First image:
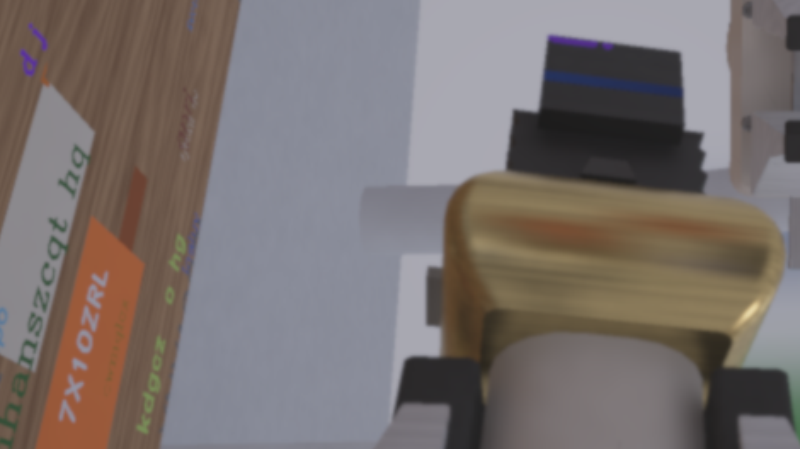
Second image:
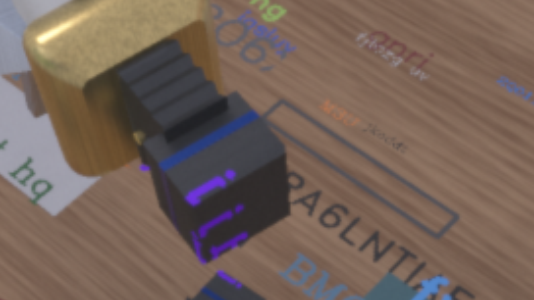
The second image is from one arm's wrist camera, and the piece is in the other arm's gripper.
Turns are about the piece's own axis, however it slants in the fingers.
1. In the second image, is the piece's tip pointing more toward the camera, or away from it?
toward
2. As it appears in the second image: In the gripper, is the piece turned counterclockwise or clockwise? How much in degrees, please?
counterclockwise, 7°
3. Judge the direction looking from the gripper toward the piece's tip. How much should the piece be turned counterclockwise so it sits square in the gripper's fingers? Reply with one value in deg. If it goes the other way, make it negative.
7
